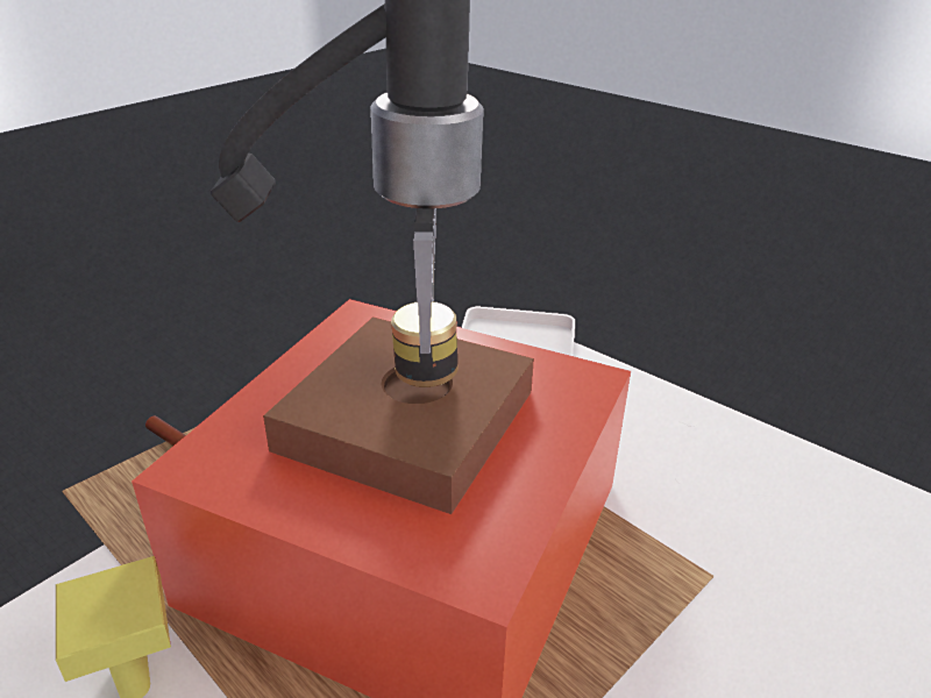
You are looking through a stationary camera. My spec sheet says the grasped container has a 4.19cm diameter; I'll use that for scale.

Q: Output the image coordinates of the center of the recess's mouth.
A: x=417, y=382

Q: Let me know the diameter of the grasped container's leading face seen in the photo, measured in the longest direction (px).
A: 56 px

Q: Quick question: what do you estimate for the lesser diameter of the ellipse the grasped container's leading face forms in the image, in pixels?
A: 32 px

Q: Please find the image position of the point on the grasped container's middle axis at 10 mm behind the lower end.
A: x=426, y=358

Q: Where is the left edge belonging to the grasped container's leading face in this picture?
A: x=398, y=372

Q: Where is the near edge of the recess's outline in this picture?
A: x=417, y=402

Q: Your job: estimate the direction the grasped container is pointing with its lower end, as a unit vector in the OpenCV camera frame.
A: [0.02, 0.84, 0.54]

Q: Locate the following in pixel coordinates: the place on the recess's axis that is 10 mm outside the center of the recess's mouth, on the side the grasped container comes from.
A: x=416, y=370

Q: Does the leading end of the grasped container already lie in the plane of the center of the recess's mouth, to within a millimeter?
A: No

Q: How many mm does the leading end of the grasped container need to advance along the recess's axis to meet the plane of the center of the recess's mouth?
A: 9.3 mm

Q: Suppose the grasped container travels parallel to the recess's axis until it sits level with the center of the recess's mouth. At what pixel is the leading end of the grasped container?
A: x=427, y=382
